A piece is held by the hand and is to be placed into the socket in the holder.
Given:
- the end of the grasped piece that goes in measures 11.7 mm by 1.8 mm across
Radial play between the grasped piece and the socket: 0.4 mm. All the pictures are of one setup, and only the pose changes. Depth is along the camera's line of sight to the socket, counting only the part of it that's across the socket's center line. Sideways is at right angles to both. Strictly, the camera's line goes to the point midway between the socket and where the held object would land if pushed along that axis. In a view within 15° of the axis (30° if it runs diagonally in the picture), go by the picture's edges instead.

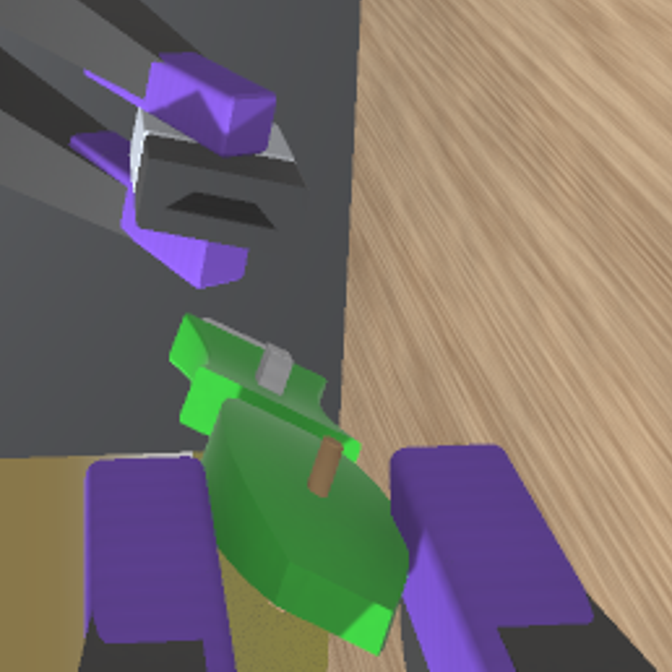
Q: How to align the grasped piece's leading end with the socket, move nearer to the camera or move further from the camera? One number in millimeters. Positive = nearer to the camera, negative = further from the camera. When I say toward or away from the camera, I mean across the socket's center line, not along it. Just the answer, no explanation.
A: 0.4

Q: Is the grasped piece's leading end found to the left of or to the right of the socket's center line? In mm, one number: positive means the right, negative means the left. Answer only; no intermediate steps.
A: -2.2
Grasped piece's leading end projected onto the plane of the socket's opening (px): [206, 216]
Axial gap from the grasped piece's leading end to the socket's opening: 28.3 mm

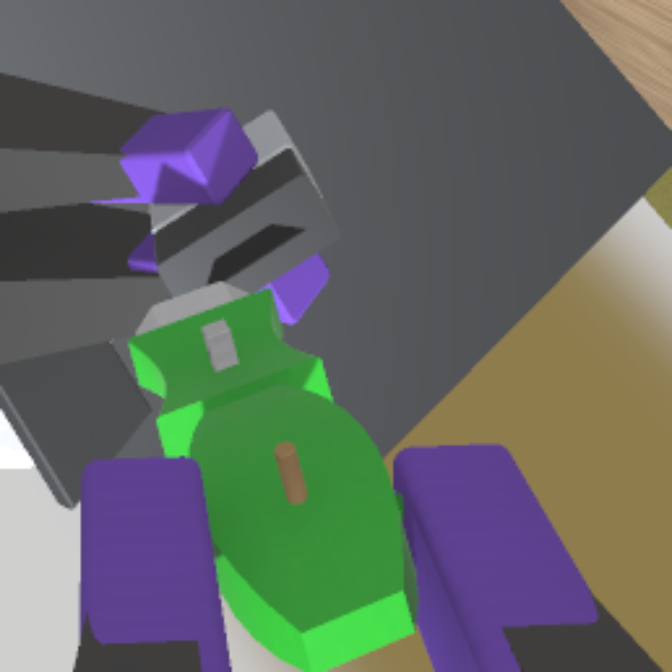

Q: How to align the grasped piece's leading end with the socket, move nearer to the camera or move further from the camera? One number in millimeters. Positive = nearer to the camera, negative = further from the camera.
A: -6.6

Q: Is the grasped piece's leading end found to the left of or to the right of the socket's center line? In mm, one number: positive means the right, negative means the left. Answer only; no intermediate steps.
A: -7.5
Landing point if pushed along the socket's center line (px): [173, 212]
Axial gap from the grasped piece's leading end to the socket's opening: 20.6 mm

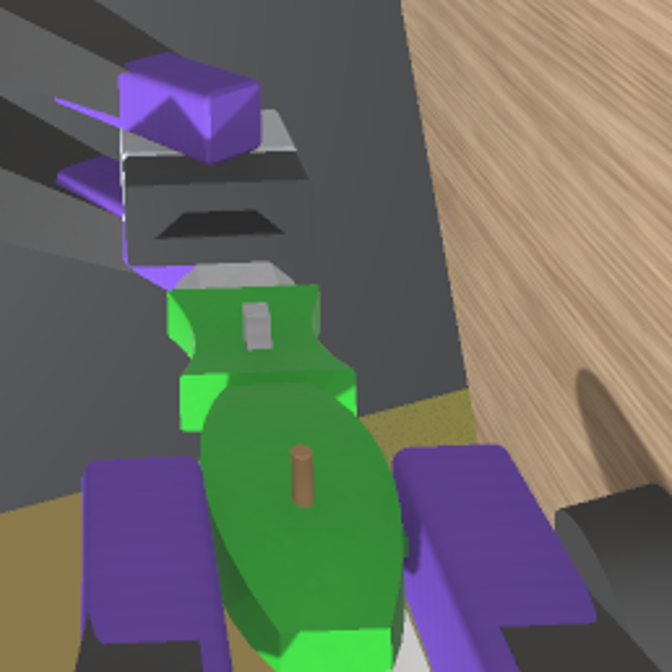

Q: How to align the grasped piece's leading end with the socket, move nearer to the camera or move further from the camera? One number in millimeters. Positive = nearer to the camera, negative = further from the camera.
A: 0.0

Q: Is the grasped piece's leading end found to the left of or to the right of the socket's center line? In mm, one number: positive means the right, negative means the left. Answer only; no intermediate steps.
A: 0.0
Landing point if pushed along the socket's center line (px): [220, 223]
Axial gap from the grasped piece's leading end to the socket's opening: 10.7 mm

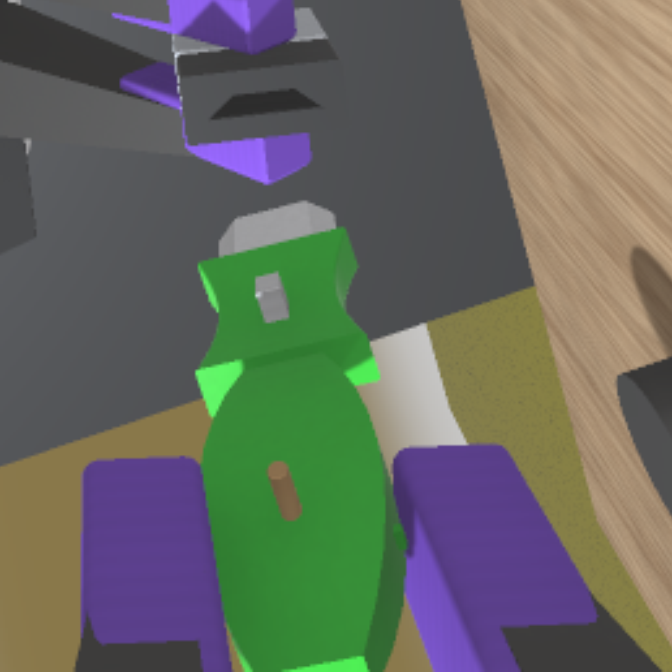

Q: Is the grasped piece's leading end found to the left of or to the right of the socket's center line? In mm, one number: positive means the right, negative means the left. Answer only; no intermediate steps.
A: -3.0
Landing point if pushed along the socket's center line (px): [240, 105]
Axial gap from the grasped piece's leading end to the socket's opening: 29.2 mm

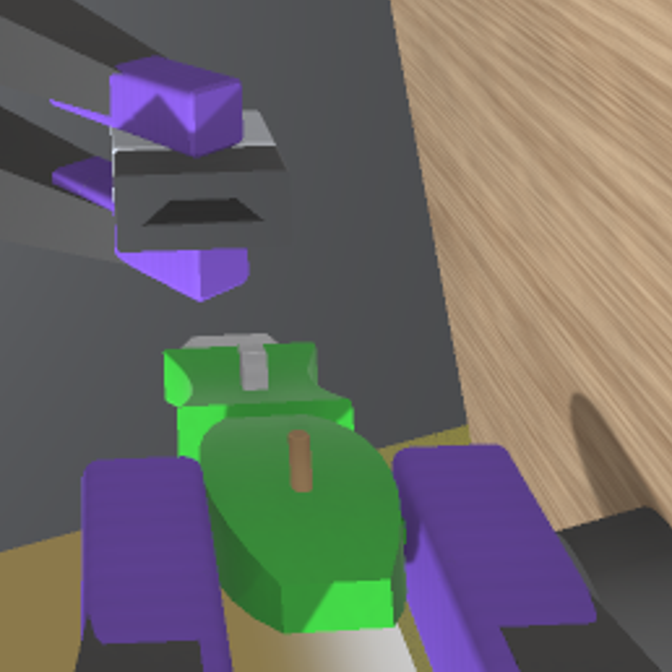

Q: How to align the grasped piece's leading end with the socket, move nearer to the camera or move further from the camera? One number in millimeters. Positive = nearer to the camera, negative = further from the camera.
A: 5.0
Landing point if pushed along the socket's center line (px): [208, 255]
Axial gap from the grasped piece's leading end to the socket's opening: 19.9 mm

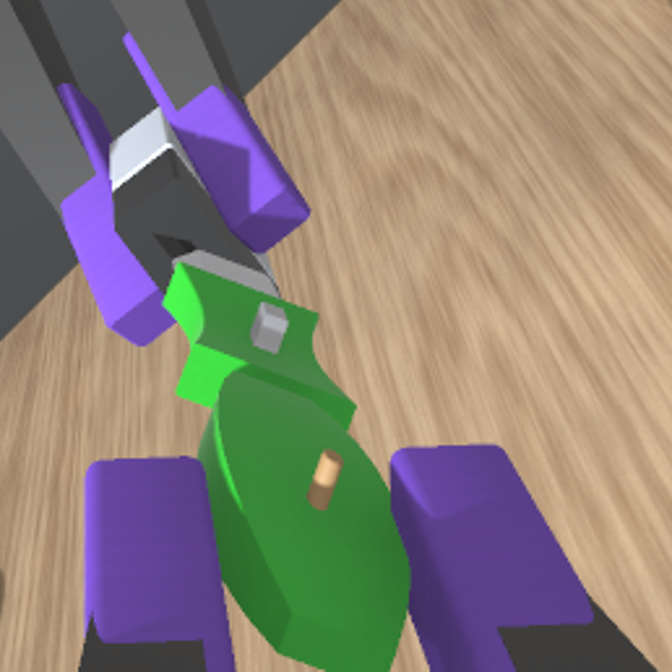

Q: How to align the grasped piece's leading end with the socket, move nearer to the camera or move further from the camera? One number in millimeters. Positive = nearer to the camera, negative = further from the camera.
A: -3.8

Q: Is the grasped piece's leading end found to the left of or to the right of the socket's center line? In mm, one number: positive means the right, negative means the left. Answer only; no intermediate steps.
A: 2.8
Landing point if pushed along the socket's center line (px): [221, 236]
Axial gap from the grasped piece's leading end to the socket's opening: 7.2 mm

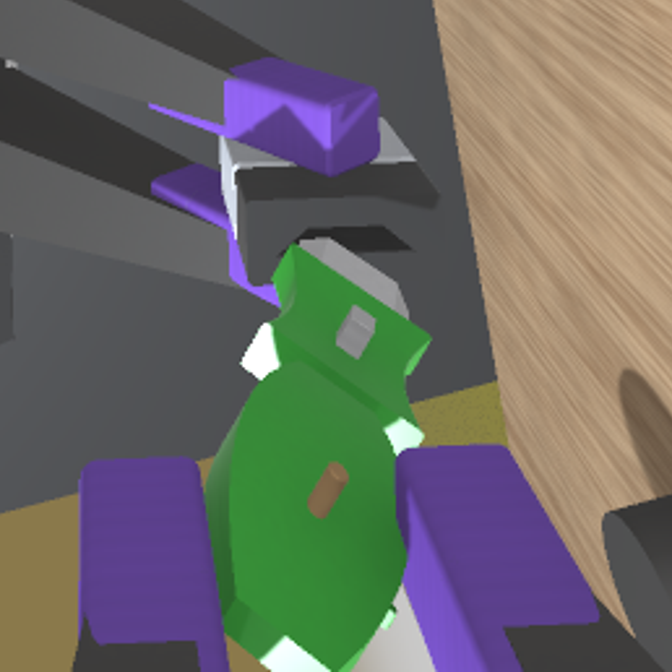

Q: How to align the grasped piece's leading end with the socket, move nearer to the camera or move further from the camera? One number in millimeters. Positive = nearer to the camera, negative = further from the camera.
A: -0.3

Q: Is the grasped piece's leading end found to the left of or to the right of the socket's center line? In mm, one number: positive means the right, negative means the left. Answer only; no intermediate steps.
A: -0.1
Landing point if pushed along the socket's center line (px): [344, 237]
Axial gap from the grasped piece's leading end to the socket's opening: 6.2 mm

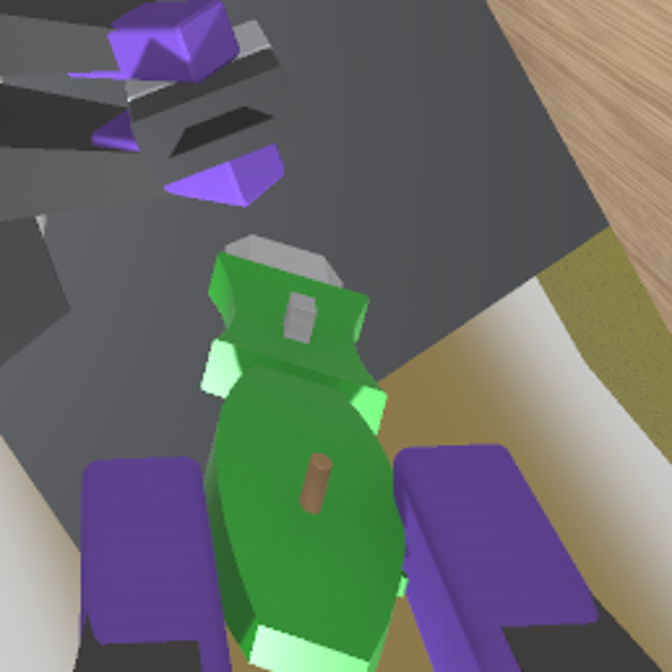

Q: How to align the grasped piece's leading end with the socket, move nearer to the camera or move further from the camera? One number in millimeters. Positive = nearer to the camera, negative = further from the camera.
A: 3.1

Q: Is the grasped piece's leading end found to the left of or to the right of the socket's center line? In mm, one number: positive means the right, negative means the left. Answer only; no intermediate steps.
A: 2.3
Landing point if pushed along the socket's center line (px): [244, 144]
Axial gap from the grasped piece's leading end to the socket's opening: 28.9 mm
